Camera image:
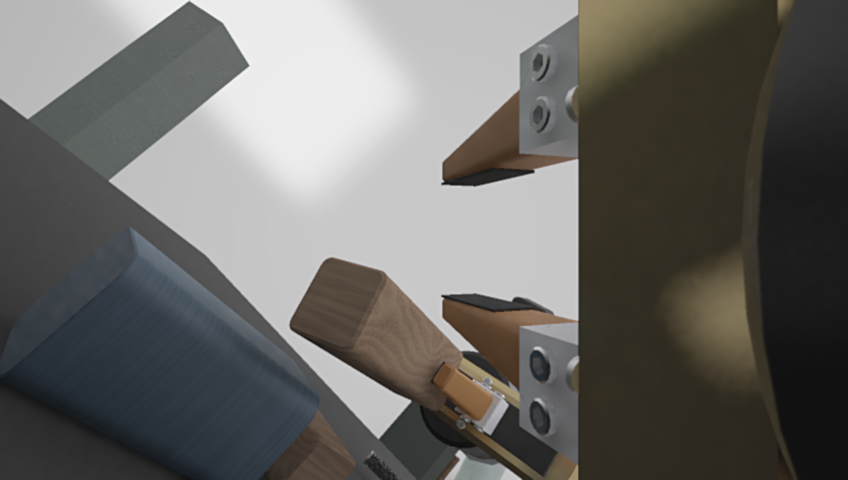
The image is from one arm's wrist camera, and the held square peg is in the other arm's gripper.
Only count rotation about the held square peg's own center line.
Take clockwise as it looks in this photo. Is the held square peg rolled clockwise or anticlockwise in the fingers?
anticlockwise
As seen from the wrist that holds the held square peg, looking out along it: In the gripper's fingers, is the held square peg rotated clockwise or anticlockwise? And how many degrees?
12° clockwise
